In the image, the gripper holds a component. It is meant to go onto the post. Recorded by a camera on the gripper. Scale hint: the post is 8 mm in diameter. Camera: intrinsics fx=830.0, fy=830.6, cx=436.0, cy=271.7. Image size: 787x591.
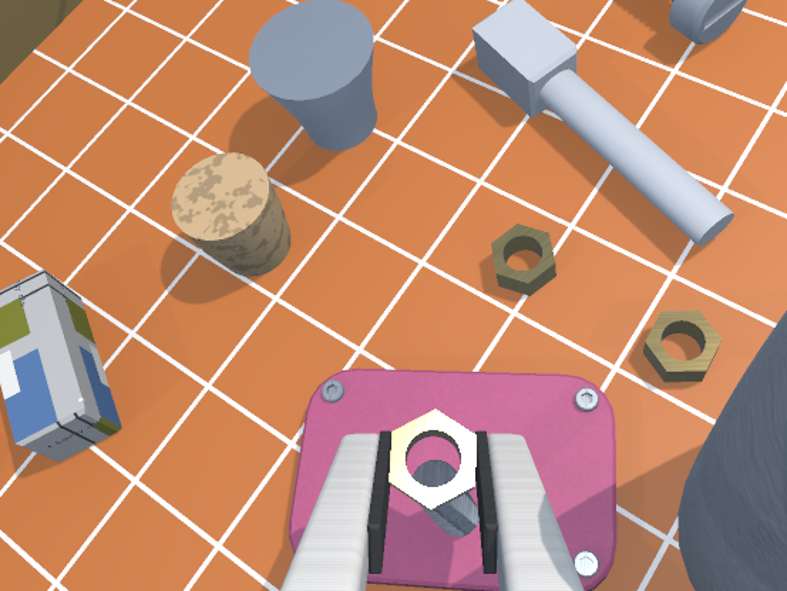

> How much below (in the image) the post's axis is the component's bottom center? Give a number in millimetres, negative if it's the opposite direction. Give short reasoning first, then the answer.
Bottom at (433, 463), post at (434, 483)
Gap along the axis ≈ 1.5 mm
Pushed straight on, it lands at (434, 465)
Its miss has a component of 17.6 px toward the top of the picture
Scale that way ≈ 6.33 px/mm
Offset = 17.6 / 6.33 = 2.8 mm
So: -2.8

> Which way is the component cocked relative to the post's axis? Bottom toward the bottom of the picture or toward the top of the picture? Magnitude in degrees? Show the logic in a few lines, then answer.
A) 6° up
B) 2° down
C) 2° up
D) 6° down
Bottom at (433, 463)
10 mm back along its center line: (433, 455)
If it were straight, that would be at (422, 447)
The difference has a component of 7.7 px toward the bottom of the picture
At about 6.76 px/mm, that's 7.7 / 6.76 = 1.1 mm
Its tail end leans asin(1.1 / 10) = 6° that way, so its bottom points toward the top of the picture
So: A

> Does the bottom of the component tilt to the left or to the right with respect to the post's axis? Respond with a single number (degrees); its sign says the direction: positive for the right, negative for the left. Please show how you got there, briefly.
Bottom at (433, 463)
10 mm back along its center line: (433, 455)
If it were straight, that would be at (422, 447)
The difference has a component of 10.4 px to the right
At about 6.72 px/mm, that's 10.4 / 6.72 = 1.5 mm
Its tail end leans asin(1.5 / 10) = 9° that way, so its bottom points to the left
So: -9

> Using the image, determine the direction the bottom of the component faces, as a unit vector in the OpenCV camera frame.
[0.00, 0.34, 0.94]

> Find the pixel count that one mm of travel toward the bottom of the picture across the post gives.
6.4

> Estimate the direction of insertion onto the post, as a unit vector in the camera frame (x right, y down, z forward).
[0.16, 0.44, 0.89]

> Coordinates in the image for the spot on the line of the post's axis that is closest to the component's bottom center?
(433, 481)
